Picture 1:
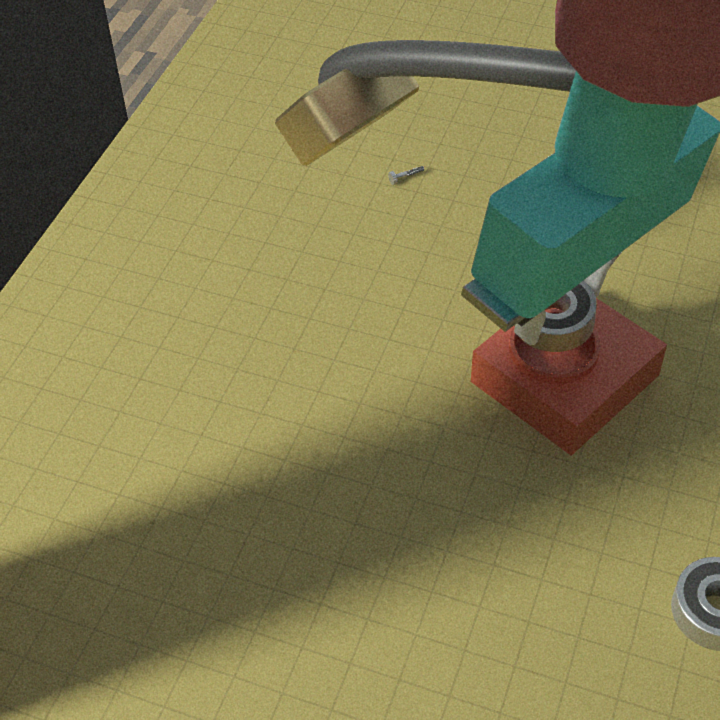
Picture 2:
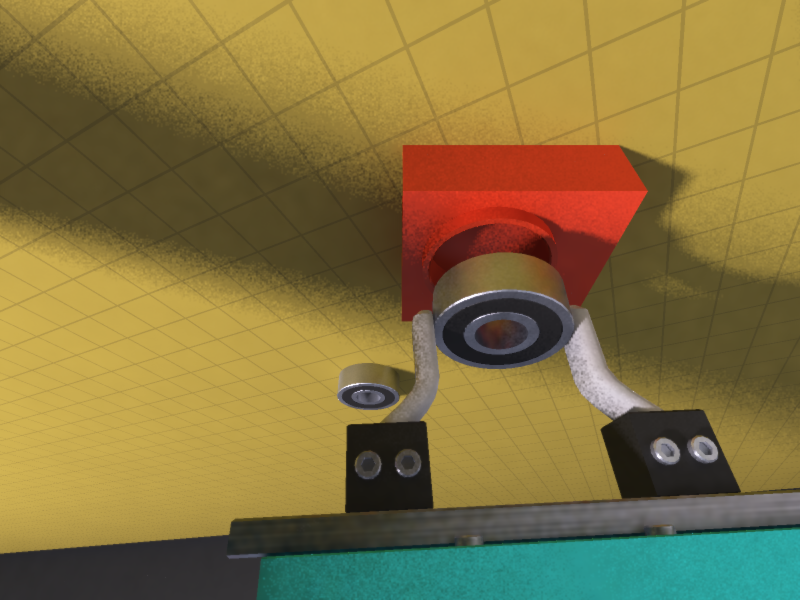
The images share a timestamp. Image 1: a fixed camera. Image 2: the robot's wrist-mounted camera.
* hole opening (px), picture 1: [554, 342]
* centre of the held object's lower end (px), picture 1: [553, 320]
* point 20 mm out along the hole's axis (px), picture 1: [559, 312]
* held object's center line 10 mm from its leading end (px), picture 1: [554, 305]
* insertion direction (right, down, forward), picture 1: [0.02, 0.64, 0.77]
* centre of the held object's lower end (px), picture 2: [496, 298]
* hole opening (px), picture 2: [488, 269]
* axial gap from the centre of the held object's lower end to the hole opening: 12.9 mm
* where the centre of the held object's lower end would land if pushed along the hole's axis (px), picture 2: [490, 264]
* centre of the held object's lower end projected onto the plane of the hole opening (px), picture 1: [550, 339]
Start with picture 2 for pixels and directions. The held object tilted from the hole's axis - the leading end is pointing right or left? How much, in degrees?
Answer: right, 3 degrees
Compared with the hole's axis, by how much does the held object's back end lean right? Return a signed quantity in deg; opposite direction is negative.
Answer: -3
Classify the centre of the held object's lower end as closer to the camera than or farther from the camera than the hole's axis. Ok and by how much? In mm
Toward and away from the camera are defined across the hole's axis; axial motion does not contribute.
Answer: closer, 2.2 mm
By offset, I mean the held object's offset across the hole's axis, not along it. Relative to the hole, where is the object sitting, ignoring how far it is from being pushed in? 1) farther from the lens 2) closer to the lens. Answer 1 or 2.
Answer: 2
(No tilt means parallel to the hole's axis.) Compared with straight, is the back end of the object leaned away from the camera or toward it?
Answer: Toward the camera
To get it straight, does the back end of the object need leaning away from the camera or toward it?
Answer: Away from the camera
